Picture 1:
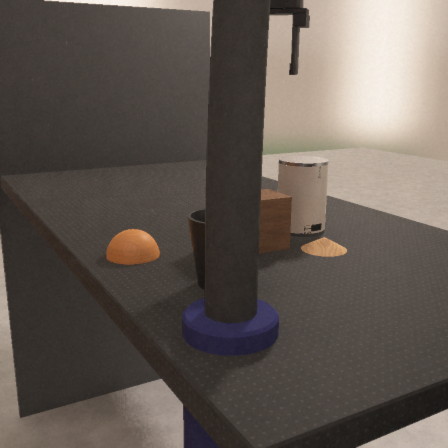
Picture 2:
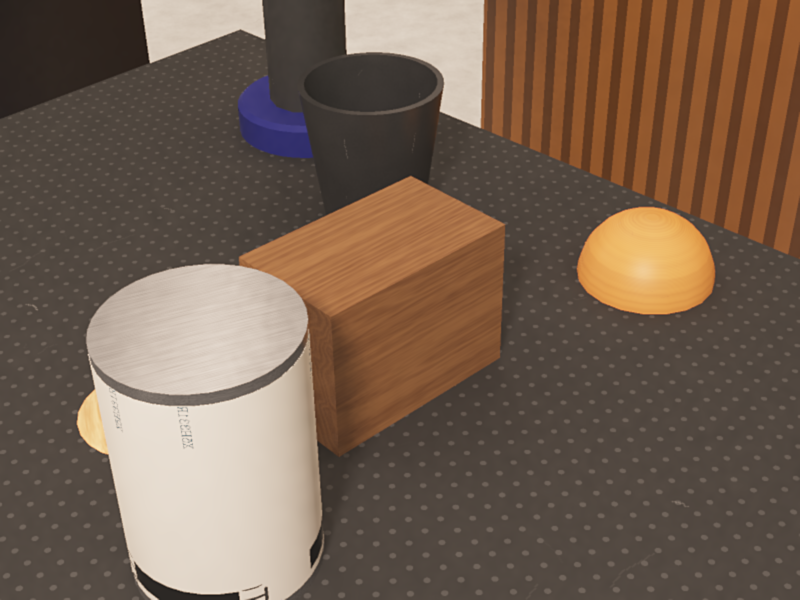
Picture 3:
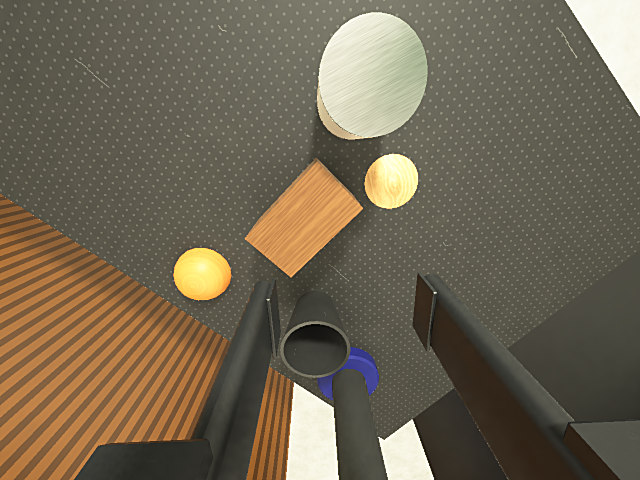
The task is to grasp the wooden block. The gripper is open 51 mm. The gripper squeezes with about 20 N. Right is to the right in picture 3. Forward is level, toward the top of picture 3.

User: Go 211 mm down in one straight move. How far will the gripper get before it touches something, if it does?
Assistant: About 160 mm
